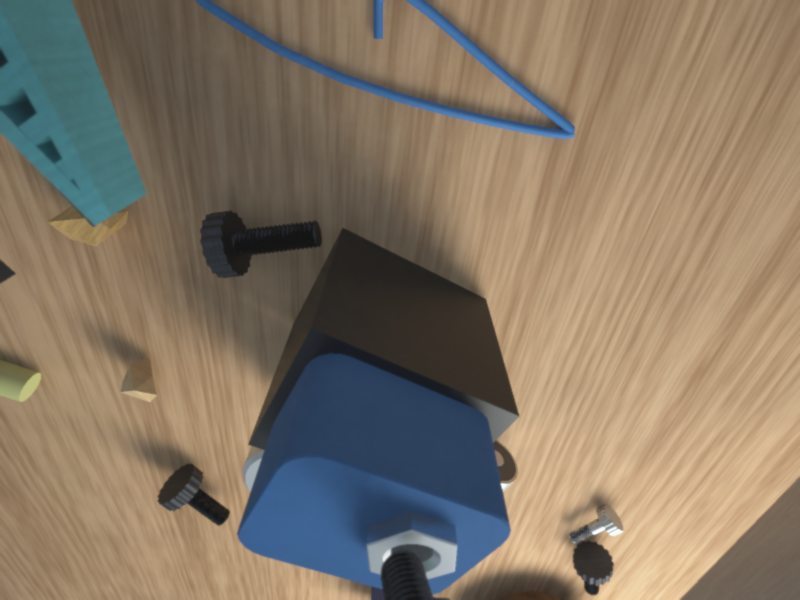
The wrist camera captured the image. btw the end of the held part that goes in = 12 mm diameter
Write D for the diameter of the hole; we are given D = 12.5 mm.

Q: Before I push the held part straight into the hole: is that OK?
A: Not yet. Swing the held part's rear end 10° left and 27° away from the camera, pivoting on its tip. Shift the held part 2.9 mm right and 3.5 mm away from the camera. Then slide it straight in.
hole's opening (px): x=412, y=559
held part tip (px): x=401, y=569
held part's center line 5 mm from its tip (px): x=404, y=582
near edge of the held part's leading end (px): x=399, y=549
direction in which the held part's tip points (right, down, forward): [-0.16, -0.09, 0.98]
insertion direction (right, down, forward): [0.01, -0.54, 0.84]
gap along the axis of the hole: 4.3 mm
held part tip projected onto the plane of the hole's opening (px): x=401, y=552
